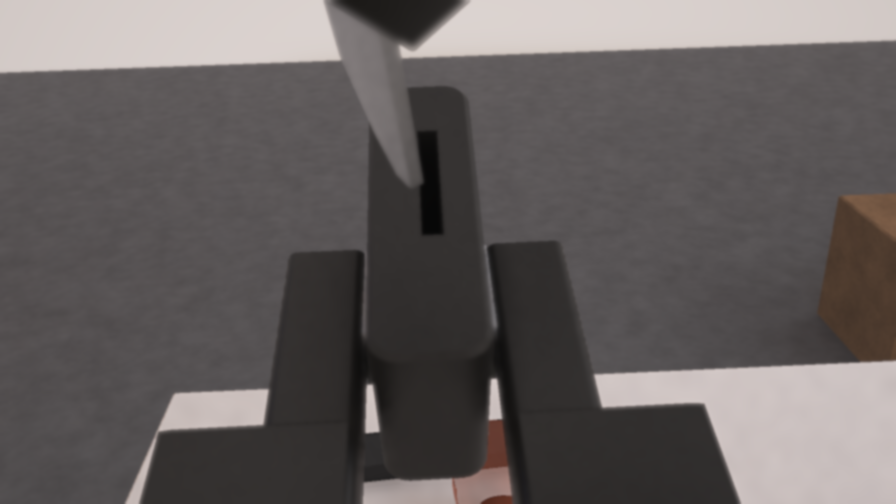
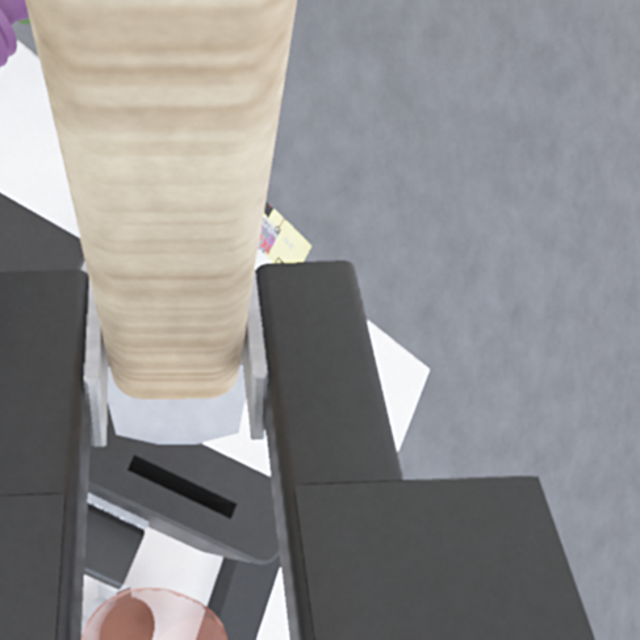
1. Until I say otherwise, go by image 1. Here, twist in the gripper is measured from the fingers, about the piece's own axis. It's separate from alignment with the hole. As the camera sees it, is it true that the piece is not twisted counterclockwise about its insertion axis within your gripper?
Yes
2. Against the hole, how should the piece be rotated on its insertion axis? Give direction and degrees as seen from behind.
Clockwise 23°
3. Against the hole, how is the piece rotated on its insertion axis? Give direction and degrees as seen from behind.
Anticlockwise 23°
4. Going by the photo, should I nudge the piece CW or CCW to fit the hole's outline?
Nudge it 23° CW.
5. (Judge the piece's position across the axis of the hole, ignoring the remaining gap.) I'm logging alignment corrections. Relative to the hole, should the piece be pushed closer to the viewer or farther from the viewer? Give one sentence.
It should be pushed farther from the viewer.
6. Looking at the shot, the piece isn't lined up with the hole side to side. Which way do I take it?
Right
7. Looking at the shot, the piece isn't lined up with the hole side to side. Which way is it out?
Left
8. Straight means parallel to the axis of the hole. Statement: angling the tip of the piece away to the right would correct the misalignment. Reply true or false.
false
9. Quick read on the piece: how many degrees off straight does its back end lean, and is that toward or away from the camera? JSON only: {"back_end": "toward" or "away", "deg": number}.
{"back_end": "toward", "deg": 20}
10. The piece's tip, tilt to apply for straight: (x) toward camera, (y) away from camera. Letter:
x
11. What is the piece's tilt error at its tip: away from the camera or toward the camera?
The tip is off by 20° away from the camera.
